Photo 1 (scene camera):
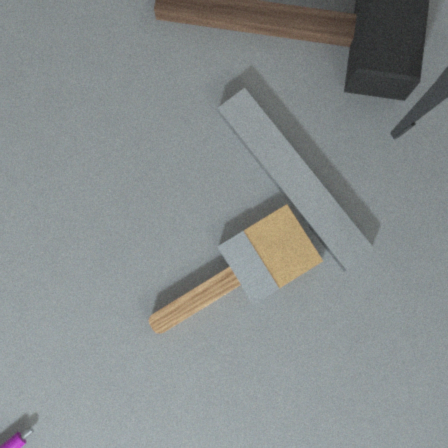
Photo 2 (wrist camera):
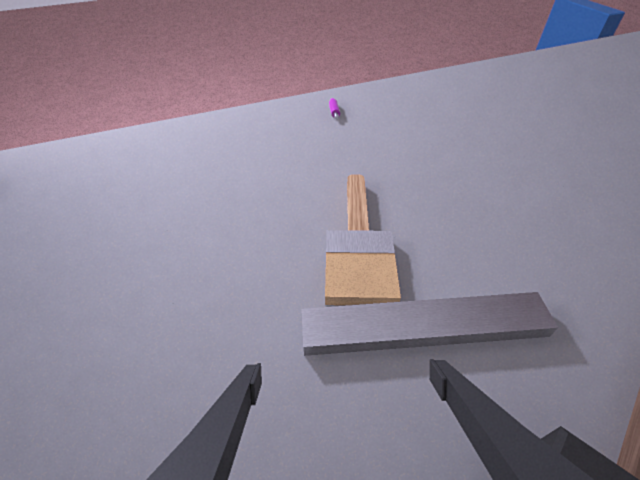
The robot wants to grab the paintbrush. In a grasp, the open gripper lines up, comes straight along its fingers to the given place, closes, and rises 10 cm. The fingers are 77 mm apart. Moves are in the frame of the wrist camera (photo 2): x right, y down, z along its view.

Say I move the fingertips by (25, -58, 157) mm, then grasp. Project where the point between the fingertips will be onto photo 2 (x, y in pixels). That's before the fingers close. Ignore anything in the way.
(361, 243)

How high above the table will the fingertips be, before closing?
8 mm

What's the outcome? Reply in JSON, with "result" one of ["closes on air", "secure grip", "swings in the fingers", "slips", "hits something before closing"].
{"result": "secure grip"}
